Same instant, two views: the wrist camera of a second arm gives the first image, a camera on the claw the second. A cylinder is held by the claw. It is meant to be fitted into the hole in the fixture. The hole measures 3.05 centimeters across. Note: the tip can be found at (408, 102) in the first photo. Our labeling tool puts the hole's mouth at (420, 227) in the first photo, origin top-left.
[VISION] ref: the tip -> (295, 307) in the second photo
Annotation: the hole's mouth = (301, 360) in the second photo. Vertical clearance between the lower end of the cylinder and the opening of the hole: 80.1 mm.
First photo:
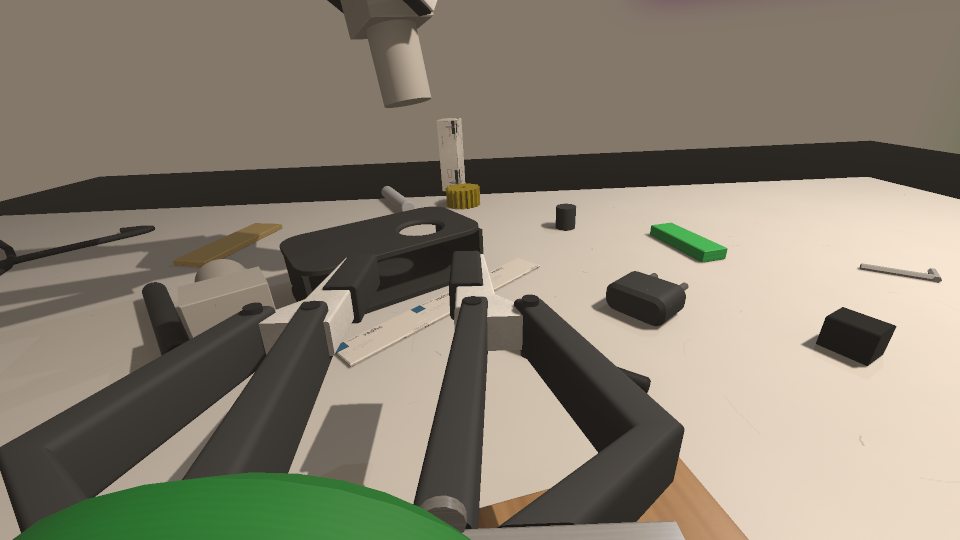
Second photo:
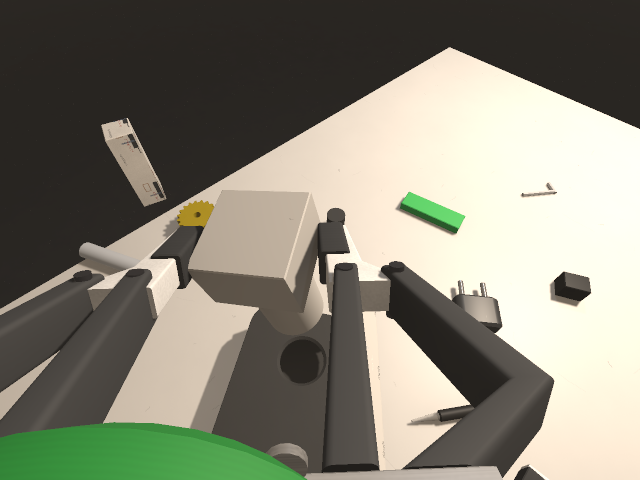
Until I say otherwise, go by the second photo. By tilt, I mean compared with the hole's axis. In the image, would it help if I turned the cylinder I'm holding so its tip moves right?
No
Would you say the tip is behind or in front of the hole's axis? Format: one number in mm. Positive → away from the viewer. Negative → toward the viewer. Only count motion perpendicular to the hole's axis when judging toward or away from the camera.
+1.5
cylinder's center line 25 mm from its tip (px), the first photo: (397, 58)
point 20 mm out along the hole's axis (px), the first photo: (417, 199)
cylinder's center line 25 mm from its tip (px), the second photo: (282, 284)
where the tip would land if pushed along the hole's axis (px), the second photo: (301, 357)
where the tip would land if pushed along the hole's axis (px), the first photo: (422, 226)
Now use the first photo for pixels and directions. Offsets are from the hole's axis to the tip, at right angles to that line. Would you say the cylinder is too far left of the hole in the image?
No
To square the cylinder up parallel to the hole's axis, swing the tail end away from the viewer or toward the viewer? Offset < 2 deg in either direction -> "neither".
toward
